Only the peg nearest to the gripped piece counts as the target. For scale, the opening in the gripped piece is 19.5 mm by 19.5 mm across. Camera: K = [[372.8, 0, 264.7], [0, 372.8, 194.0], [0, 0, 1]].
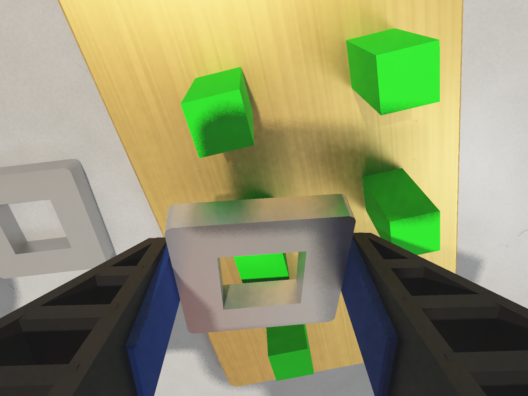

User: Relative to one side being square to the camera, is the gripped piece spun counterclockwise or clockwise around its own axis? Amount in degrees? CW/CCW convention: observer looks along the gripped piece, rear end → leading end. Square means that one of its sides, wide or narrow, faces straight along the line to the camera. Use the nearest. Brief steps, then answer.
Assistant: Across its leading end, its midline runs from (180,263) to (336,252)
Square to the camera, that would run from (181,267) to (336,248)
So it's rolled about 4° clockwise
Answer: 4° clockwise
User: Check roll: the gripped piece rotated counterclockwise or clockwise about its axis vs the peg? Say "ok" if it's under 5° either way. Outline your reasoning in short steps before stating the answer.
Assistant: Across its leading end, its midline runs from (180,263) to (336,252)
Matched to the peg, that would run from (184,274) to (336,240)
So it's rolled about 12° clockwise
Answer: clockwise
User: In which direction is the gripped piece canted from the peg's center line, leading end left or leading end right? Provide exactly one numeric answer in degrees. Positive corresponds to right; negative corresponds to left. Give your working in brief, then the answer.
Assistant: Leading end at (259,257)
10 mm back along its center line: (263,291)
If it were straight, that would be at (260,285)
The difference has a component of 2.1 px right
At about 4.4 px/mm, that's 2.1 / 4.4 = 0.5 mm
Its rear end leans asin(0.5 / 10) = 3° that way, so its leading end points left
Answer: -3
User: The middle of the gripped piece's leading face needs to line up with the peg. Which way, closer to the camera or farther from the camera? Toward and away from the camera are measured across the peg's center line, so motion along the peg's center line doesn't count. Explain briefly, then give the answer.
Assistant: Leading end at (259,257), peg at (262,268)
Gap along the axis ≈ 5.7 mm
Pushed straight on, it lands at (258,244)
Its miss has a component of 25.0 px closer to the camera
Scale that way ≈ 2.97 px/mm
Offset = 25.0 / 2.97 = 8.4 mm
Answer: farther
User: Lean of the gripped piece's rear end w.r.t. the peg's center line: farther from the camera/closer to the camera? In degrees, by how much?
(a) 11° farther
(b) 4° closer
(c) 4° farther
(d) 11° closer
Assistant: a
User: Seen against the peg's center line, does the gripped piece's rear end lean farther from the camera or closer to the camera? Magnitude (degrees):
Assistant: 11° farther
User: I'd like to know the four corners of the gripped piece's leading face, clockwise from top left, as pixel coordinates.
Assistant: (166,203), (347,192), (327,297), (190,309)
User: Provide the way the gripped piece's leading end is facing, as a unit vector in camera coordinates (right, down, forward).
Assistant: [-0.10, -0.63, 0.77]
